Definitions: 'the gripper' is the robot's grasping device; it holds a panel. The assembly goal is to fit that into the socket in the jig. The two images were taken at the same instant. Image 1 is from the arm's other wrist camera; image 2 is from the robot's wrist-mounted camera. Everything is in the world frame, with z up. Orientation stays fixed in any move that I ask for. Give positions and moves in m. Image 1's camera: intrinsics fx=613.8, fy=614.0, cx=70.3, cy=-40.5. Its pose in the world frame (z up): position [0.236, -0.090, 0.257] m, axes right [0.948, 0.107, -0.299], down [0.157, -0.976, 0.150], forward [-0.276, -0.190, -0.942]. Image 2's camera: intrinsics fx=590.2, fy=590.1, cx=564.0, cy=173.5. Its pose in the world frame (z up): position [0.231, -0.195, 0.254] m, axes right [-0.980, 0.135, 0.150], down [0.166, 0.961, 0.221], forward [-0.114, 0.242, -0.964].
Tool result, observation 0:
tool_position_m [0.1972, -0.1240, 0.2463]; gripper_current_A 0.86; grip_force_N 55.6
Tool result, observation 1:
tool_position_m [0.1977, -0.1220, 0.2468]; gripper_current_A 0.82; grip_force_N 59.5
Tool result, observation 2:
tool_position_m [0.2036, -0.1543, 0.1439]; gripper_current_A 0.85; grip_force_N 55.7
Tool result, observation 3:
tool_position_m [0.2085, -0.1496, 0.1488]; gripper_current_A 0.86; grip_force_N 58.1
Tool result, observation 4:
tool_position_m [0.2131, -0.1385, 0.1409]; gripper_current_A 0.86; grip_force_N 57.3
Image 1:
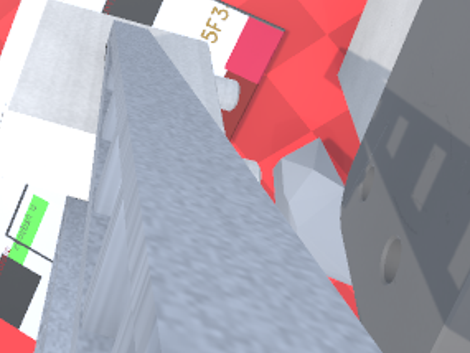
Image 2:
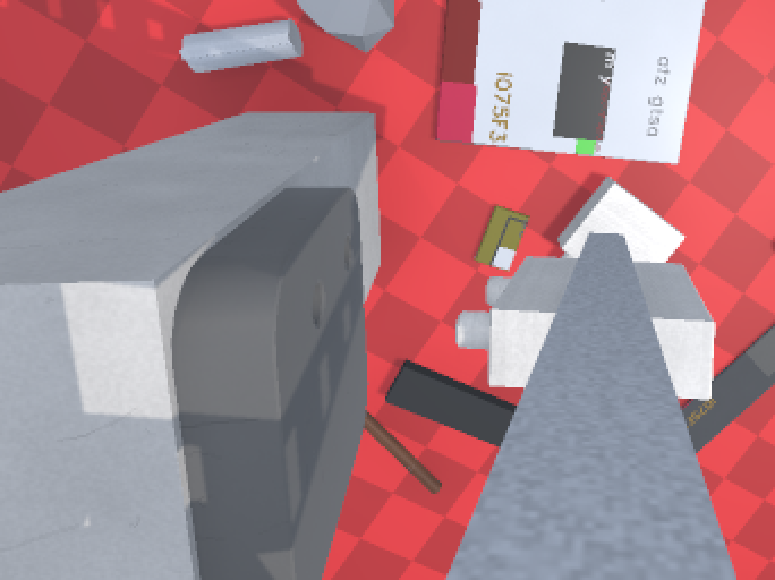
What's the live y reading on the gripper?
-0.1385 m

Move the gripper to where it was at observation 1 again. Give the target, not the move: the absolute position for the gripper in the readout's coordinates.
[0.1977, -0.1220, 0.2468]
